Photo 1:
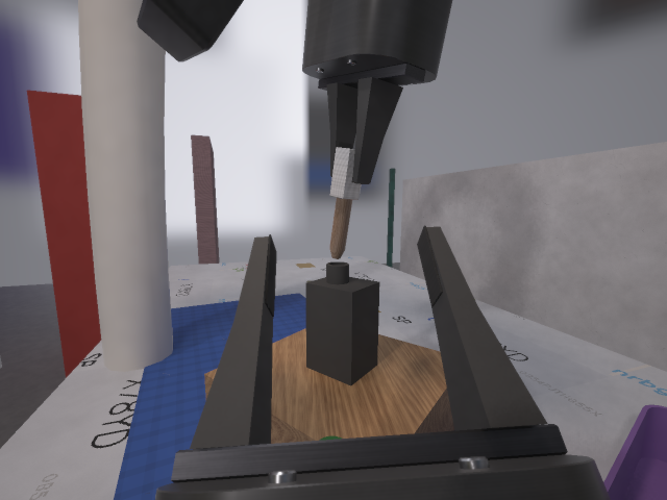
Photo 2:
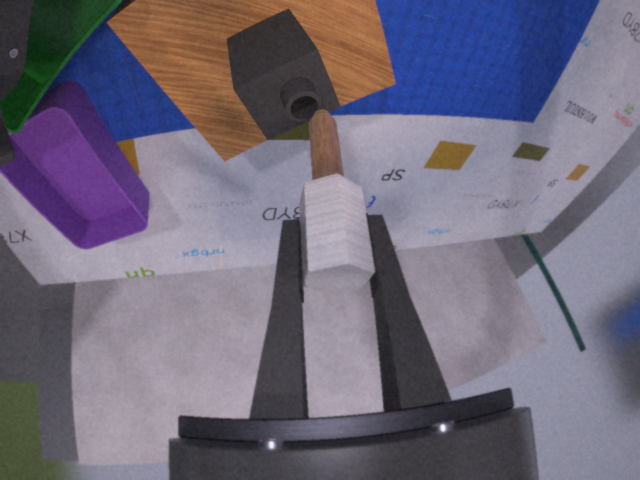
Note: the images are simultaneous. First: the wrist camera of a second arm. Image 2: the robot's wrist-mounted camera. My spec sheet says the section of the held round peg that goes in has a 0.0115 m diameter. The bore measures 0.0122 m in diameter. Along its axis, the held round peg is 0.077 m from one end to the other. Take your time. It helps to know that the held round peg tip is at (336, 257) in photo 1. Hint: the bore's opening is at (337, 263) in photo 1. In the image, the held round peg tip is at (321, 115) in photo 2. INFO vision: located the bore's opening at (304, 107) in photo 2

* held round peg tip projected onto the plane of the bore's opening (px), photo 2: (319, 111)
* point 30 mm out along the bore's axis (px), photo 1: (338, 221)
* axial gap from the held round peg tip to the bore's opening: 3.1 mm
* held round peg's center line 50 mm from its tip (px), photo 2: (331, 206)
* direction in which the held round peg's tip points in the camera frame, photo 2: [-0.06, -0.85, 0.52]
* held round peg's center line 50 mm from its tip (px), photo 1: (345, 189)
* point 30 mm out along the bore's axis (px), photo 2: (323, 152)
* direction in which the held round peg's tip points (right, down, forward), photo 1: [-0.13, 0.94, 0.31]
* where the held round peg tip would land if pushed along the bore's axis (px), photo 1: (336, 261)

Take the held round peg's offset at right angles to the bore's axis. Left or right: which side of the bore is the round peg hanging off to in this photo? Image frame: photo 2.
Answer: right

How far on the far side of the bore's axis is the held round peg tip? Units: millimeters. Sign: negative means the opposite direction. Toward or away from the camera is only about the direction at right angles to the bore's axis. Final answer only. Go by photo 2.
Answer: 5.0

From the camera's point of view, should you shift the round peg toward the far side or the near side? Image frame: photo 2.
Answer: The near side

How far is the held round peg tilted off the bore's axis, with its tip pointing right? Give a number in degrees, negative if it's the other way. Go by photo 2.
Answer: 12

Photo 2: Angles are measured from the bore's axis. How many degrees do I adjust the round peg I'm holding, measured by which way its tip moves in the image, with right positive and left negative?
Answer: -12°
